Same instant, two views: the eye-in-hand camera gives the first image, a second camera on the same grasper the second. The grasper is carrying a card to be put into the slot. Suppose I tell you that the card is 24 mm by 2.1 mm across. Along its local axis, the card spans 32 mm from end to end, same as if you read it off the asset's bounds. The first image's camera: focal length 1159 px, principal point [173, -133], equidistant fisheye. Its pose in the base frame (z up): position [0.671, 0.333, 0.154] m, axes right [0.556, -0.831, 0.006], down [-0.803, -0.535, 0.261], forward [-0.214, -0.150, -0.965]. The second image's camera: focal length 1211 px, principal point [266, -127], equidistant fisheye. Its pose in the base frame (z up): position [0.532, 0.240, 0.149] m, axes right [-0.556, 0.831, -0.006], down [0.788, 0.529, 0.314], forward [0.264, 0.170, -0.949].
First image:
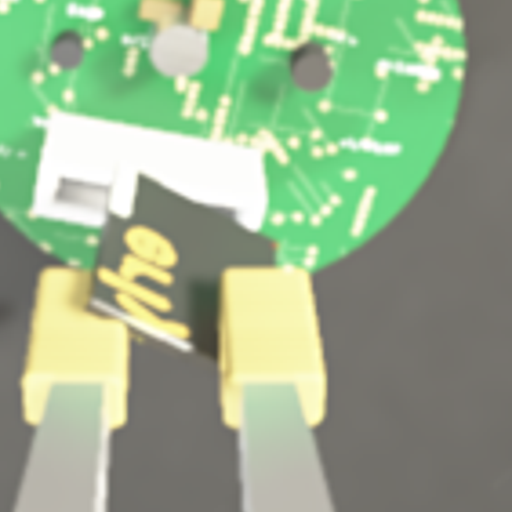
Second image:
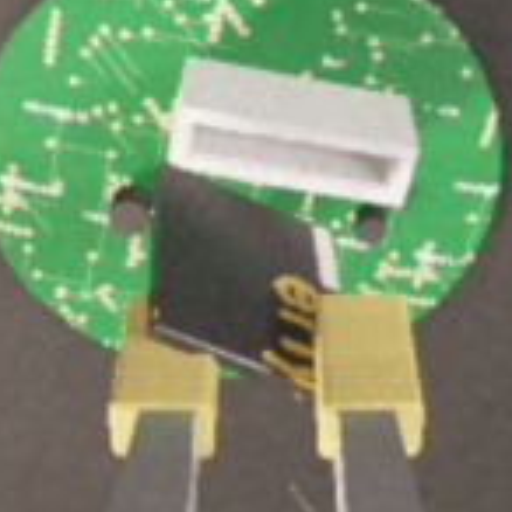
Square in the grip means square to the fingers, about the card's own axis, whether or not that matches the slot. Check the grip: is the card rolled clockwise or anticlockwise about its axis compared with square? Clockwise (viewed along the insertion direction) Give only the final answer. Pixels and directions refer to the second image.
clockwise
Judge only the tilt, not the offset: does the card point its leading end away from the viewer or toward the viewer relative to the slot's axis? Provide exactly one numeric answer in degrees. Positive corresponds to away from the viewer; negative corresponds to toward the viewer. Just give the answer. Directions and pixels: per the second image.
-1
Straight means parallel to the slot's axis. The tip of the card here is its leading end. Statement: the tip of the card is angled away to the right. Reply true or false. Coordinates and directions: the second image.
false
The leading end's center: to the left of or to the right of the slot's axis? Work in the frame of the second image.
left
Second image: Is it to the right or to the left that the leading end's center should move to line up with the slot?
right
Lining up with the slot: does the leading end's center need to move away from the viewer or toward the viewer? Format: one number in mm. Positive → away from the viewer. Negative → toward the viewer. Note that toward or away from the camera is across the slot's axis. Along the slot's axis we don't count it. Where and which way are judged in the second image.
-3
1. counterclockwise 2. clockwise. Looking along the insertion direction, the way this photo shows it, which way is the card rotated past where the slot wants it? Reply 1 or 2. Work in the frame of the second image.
2
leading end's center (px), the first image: [196, 206]
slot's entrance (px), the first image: [149, 206]
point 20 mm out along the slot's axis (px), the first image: [147, 291]
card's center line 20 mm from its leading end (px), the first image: [189, 292]
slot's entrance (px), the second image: [293, 157]
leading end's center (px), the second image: [242, 201]
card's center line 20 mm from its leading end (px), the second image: [249, 301]
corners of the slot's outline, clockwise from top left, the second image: [194, 124], [396, 160], [388, 188], [188, 153]
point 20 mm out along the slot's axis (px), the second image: [295, 249]
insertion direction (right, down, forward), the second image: [0.01, -0.31, 0.95]
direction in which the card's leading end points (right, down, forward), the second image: [-0.05, -0.33, 0.94]
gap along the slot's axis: 5 mm
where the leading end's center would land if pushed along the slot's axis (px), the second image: [243, 179]
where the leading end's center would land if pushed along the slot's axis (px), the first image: [195, 186]
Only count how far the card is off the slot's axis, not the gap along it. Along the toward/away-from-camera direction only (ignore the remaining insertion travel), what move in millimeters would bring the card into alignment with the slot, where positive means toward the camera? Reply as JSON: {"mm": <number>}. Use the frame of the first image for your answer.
{"mm": -3}
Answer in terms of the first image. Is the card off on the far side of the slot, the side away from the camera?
No
